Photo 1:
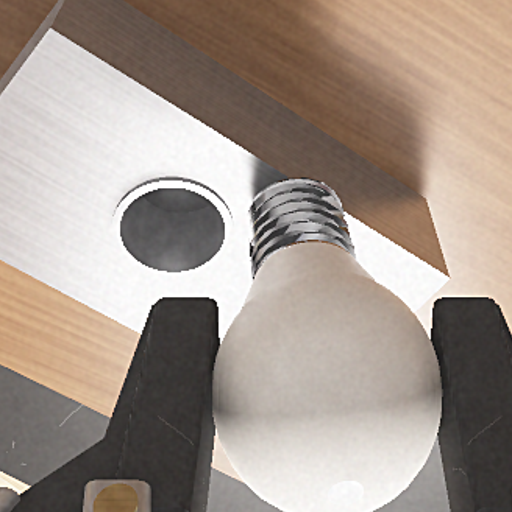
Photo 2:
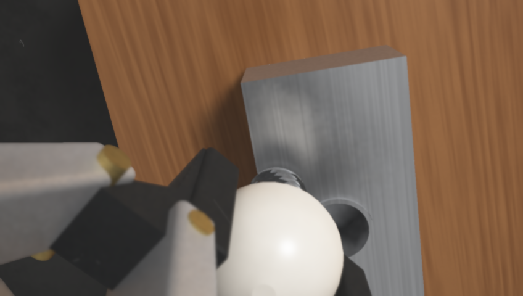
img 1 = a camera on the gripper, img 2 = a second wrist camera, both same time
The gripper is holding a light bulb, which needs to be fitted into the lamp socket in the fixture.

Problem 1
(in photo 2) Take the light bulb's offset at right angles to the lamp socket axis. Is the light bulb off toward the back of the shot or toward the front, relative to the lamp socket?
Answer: Toward the front
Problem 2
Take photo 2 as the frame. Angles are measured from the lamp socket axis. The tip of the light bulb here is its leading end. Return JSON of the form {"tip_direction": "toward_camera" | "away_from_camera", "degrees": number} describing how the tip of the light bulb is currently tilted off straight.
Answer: {"tip_direction": "away_from_camera", "degrees": 4}
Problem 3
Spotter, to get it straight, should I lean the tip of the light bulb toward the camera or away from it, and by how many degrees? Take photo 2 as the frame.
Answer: Toward the camera, 4°
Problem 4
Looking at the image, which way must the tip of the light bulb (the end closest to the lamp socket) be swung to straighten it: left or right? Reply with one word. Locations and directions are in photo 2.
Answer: left
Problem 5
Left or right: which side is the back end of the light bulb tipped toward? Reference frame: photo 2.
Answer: Left
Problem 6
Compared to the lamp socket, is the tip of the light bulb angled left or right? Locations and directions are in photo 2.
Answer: Right.
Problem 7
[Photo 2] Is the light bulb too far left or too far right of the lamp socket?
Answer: left
